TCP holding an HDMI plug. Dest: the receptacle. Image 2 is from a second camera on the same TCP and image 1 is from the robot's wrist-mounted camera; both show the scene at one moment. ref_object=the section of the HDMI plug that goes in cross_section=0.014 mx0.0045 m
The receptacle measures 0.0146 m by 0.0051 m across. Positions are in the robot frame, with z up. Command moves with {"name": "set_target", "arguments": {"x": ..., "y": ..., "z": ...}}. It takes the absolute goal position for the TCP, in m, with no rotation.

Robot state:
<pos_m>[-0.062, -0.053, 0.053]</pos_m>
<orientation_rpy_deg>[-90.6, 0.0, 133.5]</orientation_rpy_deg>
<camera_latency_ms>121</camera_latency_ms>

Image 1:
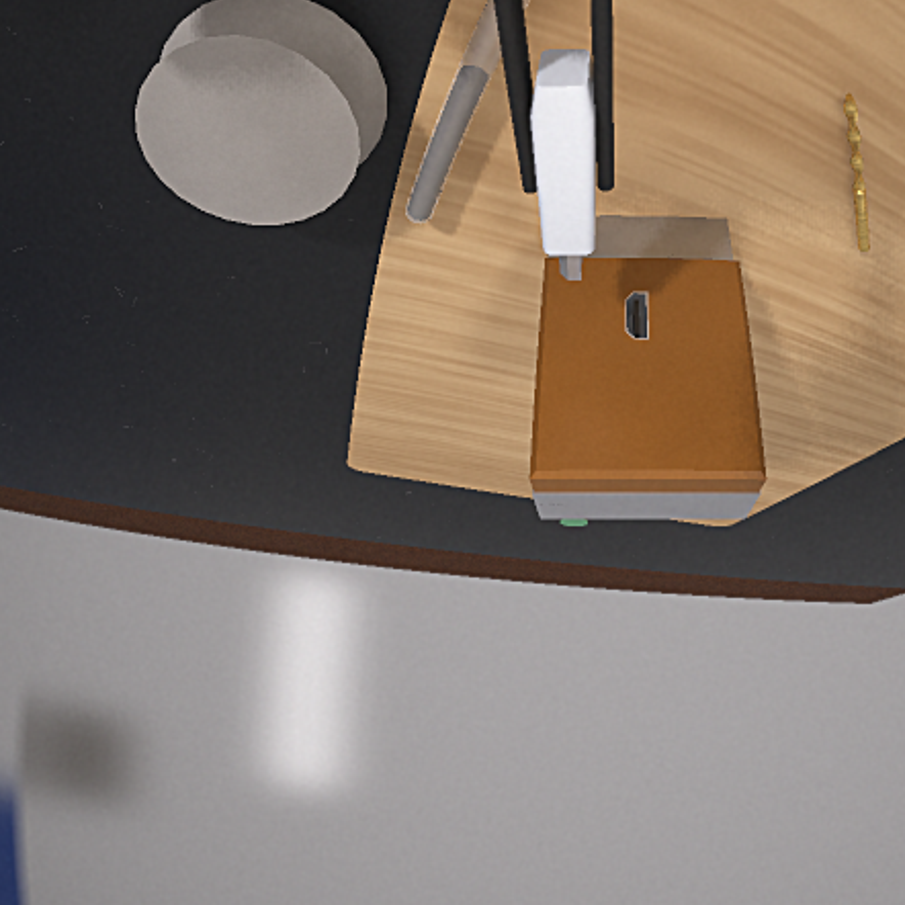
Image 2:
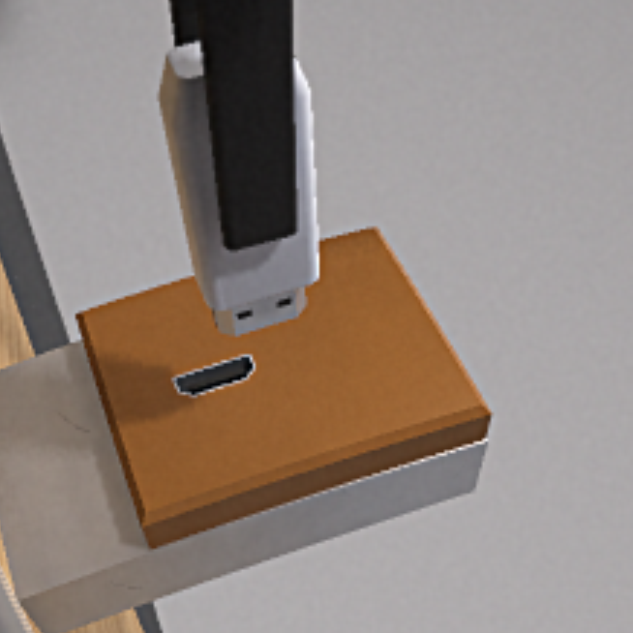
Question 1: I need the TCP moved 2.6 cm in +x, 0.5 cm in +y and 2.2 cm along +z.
{"name": "set_target", "arguments": {"x": -0.036, "y": -0.048, "z": 0.075}}
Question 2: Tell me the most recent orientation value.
[-90.6, 0.0, 133.5]
